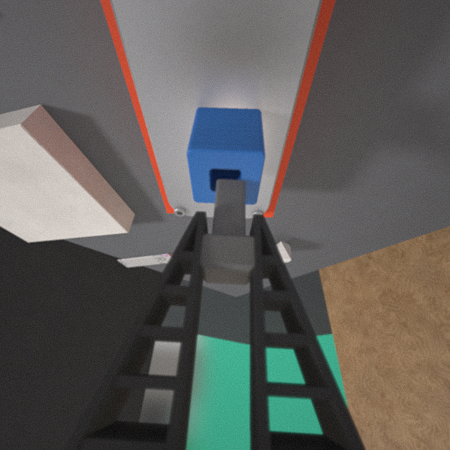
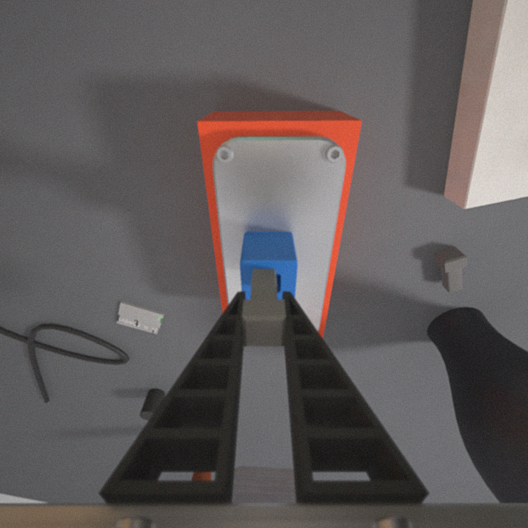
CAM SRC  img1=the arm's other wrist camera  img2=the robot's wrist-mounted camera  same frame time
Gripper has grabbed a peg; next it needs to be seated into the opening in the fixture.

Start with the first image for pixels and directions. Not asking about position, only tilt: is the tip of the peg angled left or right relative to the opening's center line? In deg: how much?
0°

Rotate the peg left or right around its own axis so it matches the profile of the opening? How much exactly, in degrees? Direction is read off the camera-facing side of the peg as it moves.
0°

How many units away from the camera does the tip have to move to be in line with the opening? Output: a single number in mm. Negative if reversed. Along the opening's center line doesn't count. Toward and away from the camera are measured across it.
-3

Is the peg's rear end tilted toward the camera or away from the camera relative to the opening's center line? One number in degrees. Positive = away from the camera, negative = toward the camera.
3

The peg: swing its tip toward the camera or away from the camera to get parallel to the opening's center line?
Away

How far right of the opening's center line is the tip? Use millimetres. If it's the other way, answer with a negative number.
2

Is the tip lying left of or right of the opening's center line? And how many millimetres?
Right, 2 mm

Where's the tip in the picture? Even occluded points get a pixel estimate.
(230, 189)

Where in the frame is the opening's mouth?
(225, 181)

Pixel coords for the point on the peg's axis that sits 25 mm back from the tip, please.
(227, 262)

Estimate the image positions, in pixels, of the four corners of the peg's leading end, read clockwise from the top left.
(216, 179), (246, 180), (243, 199), (217, 197)

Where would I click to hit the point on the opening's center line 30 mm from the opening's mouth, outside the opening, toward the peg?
(219, 270)

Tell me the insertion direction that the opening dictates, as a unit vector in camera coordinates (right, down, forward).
[0.05, -0.81, 0.58]

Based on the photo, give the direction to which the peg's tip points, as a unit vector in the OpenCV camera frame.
[0.05, -0.84, 0.53]

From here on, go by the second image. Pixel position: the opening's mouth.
(268, 283)

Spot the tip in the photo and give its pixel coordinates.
(264, 278)

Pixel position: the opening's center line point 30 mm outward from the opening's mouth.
(269, 345)

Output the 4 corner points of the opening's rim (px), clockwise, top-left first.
(256, 274), (281, 274), (280, 293), (256, 293)

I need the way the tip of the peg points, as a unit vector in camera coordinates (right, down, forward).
[0.00, -0.52, 0.85]

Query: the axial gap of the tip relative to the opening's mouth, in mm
0 mm

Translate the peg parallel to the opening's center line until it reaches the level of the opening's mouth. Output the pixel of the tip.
(264, 277)

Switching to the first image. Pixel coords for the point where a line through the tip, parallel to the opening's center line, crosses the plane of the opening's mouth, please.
(230, 188)
